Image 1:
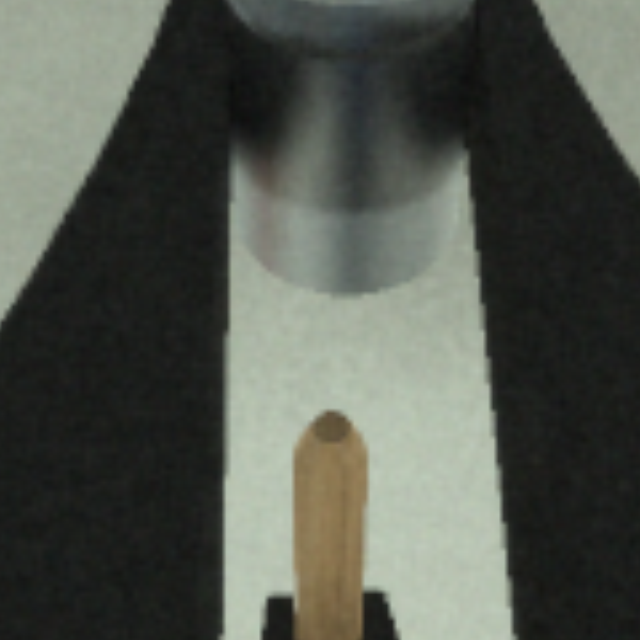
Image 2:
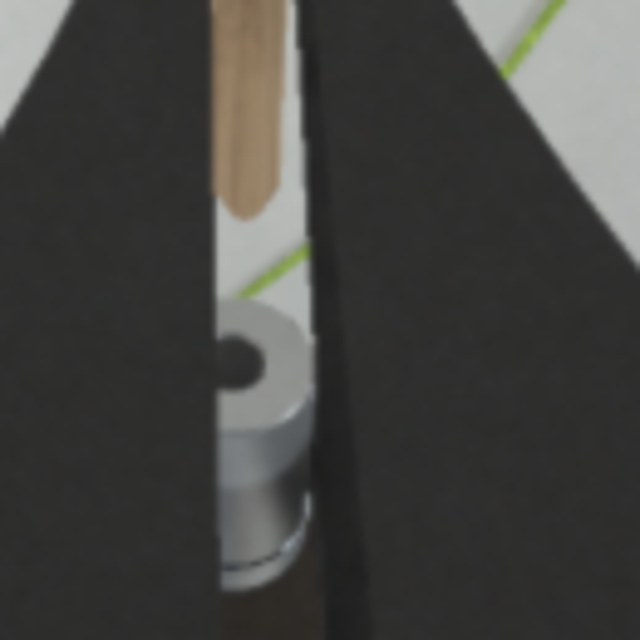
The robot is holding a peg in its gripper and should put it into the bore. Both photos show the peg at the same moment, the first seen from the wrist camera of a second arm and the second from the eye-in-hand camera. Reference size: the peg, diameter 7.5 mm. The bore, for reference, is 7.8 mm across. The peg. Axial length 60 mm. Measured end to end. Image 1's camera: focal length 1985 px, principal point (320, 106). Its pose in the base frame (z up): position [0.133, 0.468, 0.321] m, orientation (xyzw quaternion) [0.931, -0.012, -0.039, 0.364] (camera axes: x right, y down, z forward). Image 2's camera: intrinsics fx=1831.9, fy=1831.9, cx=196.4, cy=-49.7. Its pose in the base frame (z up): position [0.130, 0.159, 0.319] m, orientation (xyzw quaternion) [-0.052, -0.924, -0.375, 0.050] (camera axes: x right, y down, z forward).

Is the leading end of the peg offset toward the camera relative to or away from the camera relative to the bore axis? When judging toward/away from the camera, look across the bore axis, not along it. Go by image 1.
toward

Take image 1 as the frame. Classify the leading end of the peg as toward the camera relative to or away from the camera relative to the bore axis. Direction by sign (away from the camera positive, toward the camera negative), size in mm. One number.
-2.0

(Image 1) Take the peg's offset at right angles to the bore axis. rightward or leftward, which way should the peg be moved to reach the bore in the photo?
rightward

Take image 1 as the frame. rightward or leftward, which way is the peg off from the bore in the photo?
leftward
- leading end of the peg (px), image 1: (331, 426)
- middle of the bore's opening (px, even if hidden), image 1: (345, 211)
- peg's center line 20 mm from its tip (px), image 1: (329, 538)
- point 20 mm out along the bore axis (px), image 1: (342, 350)
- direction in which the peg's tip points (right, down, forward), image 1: [0.00, -0.70, -0.71]
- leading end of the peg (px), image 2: (244, 206)
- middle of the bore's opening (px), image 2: (232, 361)
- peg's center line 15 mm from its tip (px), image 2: (246, 107)
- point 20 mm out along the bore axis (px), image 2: (233, 251)
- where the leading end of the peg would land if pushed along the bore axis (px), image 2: (242, 375)
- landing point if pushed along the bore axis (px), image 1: (334, 227)

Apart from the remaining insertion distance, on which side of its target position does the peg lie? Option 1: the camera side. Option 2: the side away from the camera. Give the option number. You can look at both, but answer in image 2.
1

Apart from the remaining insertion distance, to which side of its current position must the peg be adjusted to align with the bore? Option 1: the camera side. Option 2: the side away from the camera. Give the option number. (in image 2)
2

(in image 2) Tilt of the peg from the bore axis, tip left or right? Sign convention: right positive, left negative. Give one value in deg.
0
